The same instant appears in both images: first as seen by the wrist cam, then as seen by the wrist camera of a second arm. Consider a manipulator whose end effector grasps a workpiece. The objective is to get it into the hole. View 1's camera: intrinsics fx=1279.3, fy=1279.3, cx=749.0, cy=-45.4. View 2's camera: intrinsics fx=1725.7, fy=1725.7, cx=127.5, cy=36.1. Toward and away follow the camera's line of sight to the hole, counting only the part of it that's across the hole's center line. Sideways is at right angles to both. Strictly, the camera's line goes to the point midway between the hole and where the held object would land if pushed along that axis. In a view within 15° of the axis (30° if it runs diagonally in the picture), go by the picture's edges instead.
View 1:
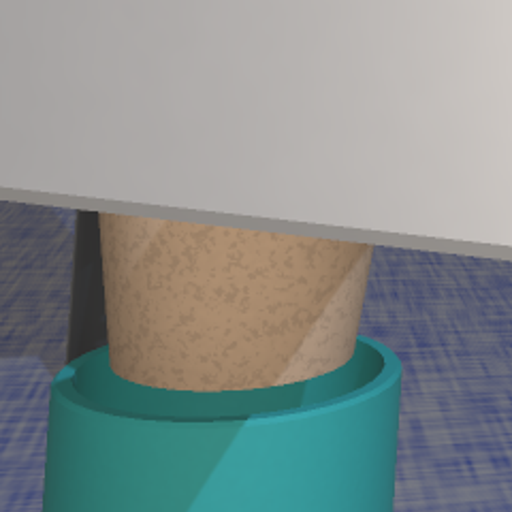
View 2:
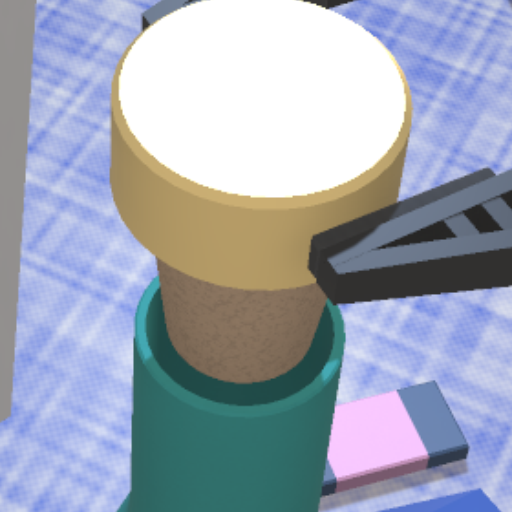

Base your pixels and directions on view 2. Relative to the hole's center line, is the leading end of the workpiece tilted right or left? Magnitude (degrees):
0 degrees

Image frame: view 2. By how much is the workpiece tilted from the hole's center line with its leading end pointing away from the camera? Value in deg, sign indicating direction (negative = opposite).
0
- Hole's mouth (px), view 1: [234, 366]
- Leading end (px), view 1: [235, 354]
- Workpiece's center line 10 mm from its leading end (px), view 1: [242, 244]
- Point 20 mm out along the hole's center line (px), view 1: [249, 148]
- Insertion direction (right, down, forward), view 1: [-0.06, 1.00, -0.02]
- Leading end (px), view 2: [240, 321]
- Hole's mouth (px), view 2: [239, 326]
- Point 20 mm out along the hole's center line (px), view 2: [248, 233]
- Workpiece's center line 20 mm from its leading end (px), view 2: [248, 228]
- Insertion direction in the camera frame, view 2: [-0.01, 0.73, 0.68]
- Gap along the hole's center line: 1.1 mm
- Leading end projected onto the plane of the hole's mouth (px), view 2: [239, 326]
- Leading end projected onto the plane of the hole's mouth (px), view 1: [235, 366]

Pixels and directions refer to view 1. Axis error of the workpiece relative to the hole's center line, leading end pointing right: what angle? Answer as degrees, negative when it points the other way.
0
